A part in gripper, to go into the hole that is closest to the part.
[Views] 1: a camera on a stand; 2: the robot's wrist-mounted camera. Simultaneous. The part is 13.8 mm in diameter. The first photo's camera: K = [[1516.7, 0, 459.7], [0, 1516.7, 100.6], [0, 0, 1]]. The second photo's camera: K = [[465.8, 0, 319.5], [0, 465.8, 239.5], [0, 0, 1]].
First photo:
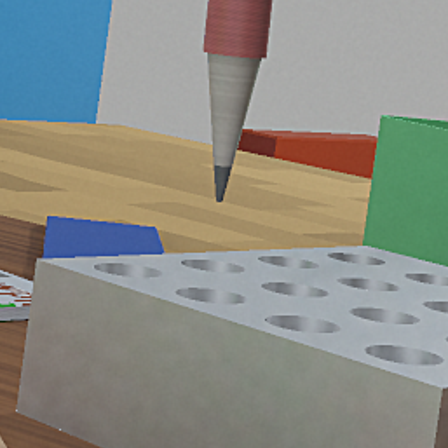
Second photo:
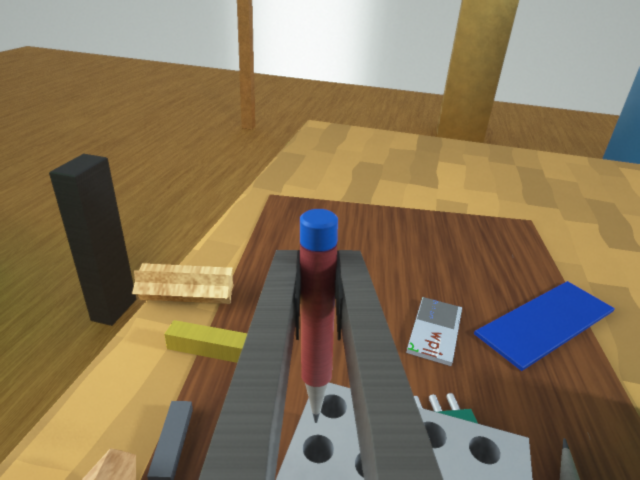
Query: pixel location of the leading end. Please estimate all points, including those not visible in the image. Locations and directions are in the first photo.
(219, 201)
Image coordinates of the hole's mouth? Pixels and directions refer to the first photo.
(211, 295)
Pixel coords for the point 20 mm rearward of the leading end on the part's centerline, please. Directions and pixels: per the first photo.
(228, 111)
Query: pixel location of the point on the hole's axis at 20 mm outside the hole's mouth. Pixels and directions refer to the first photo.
(224, 206)
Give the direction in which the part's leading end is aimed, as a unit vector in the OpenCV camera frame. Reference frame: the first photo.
[-0.12, 0.99, 0.07]
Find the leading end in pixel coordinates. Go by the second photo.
(316, 421)
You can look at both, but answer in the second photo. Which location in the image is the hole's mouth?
(318, 448)
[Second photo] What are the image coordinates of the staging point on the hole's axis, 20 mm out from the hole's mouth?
(320, 423)
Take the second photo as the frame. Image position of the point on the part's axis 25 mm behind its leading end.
(316, 386)
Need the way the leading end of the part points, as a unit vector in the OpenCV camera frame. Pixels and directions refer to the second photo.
[-0.01, 0.85, 0.52]
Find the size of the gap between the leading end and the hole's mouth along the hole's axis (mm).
21 mm
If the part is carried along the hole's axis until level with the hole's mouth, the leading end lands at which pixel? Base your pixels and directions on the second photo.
(314, 448)
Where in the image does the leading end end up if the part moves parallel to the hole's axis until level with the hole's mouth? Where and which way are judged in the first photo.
(205, 296)
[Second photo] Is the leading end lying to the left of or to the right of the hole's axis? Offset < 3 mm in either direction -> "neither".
neither
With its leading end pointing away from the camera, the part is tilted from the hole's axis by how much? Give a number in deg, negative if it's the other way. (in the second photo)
-1
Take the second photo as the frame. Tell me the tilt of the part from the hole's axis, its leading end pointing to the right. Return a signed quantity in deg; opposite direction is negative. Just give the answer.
2
